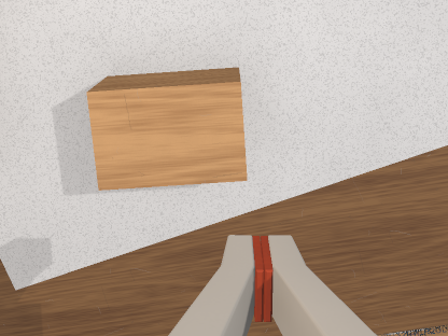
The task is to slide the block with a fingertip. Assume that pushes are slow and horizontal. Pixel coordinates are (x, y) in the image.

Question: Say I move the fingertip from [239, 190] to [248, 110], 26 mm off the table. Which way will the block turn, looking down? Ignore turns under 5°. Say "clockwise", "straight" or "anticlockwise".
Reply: anticlockwise
